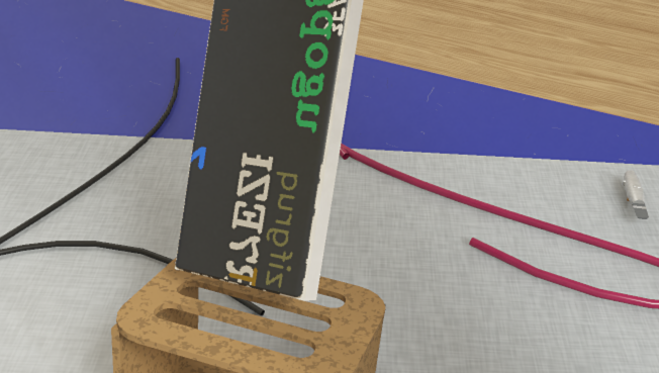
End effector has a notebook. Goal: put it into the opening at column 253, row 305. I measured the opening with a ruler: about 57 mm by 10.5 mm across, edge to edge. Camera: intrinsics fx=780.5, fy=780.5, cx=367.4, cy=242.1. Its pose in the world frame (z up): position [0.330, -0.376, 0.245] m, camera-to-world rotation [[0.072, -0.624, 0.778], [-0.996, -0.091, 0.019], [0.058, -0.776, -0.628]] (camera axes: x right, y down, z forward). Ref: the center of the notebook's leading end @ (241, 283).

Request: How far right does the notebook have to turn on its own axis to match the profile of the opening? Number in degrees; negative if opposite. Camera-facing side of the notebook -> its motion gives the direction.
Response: 16
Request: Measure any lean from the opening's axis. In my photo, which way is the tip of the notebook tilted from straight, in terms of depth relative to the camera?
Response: Toward the camera
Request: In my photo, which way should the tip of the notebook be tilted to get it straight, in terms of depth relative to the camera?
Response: Away from the camera
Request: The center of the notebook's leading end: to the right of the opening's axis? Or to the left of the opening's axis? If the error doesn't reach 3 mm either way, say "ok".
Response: Left
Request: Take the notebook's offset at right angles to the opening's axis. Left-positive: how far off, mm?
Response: 4.4 mm
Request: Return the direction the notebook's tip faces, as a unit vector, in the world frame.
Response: [-0.58, 0.07, -0.81]
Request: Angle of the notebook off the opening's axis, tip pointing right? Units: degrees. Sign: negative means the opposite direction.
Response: -6
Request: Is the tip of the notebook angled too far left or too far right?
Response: Too far left
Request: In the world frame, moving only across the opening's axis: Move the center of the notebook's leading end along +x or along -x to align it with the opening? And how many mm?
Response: 7.3 mm +x
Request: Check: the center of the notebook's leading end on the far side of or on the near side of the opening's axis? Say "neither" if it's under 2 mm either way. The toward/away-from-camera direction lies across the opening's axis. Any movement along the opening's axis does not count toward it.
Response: Near side
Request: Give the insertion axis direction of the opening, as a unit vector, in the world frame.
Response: [-0.19, 0.04, -0.98]
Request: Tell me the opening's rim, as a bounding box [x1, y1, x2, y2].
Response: [177, 281, 331, 331]
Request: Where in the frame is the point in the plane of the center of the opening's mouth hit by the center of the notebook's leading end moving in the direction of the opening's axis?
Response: (240, 315)
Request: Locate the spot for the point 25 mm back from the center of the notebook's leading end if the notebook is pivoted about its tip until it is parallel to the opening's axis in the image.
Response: (244, 216)
